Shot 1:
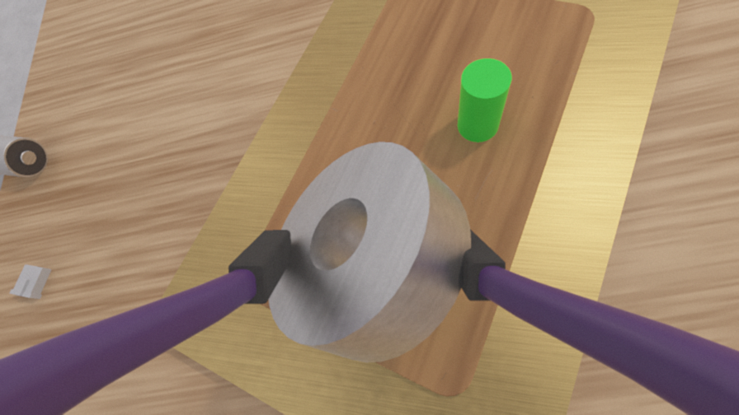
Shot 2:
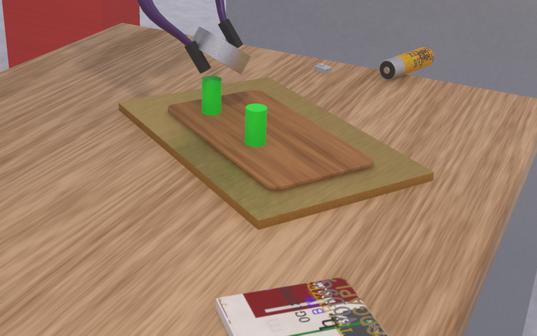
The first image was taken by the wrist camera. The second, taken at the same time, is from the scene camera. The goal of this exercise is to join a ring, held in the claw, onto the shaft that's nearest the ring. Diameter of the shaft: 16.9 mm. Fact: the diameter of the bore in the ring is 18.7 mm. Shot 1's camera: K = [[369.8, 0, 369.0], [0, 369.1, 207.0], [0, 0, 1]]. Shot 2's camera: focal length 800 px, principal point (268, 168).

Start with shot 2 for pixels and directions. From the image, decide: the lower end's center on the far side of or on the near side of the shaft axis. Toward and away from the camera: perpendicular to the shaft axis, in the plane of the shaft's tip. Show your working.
Lower end at (215, 59), shaft at (211, 78)
Gap along the axis ≈ 16.1 mm
Pushed straight on, it lands at (215, 77)
Its miss has a component of 1.5 px to the far side
Scale that way ≈ 0.4 px/mm
Offset = 1.5 / 0.4 = 3.8 mm
So: far side

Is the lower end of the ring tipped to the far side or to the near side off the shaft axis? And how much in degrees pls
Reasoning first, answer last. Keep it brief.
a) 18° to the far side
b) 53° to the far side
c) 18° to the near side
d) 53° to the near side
If it were straight, the ring would be seen about 72° from end-on
It's seen about 90° from end-on
Its top leans 90 - 72 = 18° to the far side, so its lower end points to the near side
So: c

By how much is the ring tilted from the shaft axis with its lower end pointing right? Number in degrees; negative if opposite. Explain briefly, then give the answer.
Lower end at (215, 59)
10 mm back along its center line: (221, 49)
If it were straight, that would be at (215, 48)
The difference has a component of 5.7 px right
At about 1.19 px/mm, that's 5.7 / 1.19 = 4.8 mm
Its top leans asin(4.8 / 10) = 29° that way, so its lower end points left
So: -29
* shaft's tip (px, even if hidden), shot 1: (406, 270)
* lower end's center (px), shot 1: (382, 260)
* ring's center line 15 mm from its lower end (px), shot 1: (343, 236)
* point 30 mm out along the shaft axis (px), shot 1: (394, 246)
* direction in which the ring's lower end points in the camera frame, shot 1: [0.65, 0.46, 0.61]
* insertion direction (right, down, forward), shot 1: [0.18, 0.34, 0.92]
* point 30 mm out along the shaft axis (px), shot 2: (212, 44)
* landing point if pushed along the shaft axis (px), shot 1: (390, 271)

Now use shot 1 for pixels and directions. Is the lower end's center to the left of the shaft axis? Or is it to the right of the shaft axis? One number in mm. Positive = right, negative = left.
-4.7

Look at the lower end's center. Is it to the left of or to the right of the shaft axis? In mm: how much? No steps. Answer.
left, 4.7 mm

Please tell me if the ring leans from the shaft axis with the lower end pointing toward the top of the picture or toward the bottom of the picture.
down

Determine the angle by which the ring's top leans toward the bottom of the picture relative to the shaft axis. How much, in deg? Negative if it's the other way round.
-13
